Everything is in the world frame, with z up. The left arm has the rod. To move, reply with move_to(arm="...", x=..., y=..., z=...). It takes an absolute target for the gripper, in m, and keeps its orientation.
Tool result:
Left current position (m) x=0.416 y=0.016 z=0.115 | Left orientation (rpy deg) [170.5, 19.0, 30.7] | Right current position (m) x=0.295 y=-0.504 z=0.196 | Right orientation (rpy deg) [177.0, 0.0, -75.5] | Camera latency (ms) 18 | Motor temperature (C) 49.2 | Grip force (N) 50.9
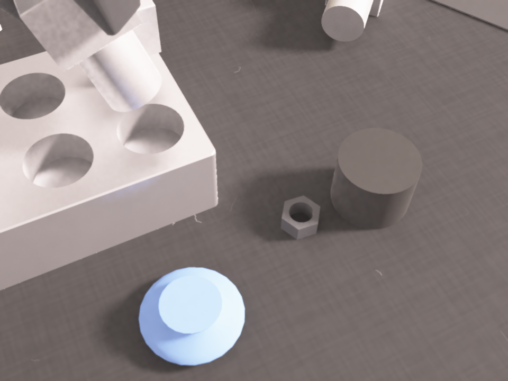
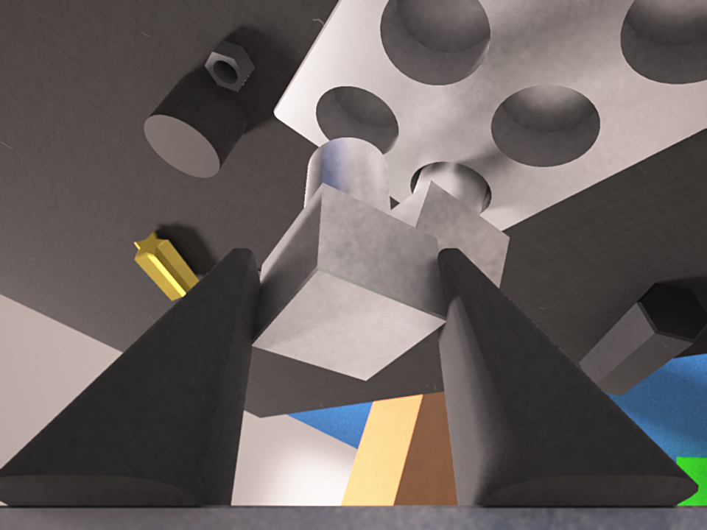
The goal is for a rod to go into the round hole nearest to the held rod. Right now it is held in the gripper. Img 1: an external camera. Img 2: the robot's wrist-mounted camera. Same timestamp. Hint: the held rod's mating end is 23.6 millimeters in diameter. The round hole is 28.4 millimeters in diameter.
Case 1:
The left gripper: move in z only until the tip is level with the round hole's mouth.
move_to(arm="left", x=0.416, y=0.016, z=0.094)
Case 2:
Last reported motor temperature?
49.2 C
